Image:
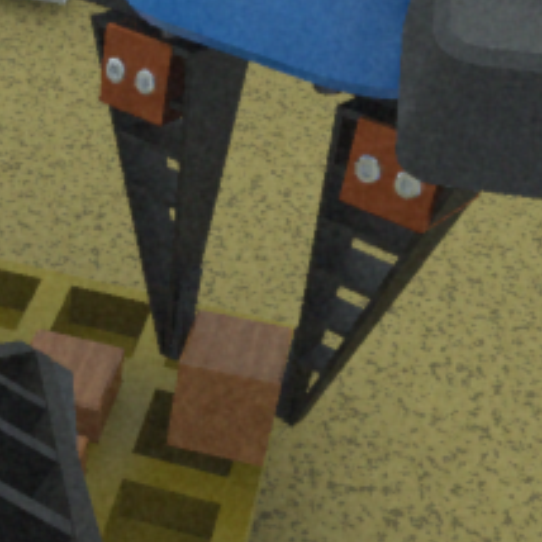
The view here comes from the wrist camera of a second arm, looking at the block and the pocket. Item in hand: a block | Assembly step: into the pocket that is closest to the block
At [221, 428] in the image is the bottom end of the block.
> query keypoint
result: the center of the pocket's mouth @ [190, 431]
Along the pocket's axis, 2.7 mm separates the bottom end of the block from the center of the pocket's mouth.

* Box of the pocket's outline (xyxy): [131, 388, 247, 477]
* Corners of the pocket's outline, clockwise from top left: [155, 388], [247, 410], [228, 477], [131, 453]
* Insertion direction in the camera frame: [-0.03, 0.71, 0.70]
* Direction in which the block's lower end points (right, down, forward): [-0.05, 0.79, 0.61]
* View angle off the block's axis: 52 degrees
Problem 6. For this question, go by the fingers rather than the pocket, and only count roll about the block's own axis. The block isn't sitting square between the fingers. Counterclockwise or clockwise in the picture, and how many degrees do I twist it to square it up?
Clockwise, 28°
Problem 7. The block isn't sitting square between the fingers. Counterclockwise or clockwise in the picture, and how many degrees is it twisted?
Counterclockwise, 28°
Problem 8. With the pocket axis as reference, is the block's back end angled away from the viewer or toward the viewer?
Away
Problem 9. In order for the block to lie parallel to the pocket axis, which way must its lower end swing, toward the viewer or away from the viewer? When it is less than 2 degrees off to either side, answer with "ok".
Away
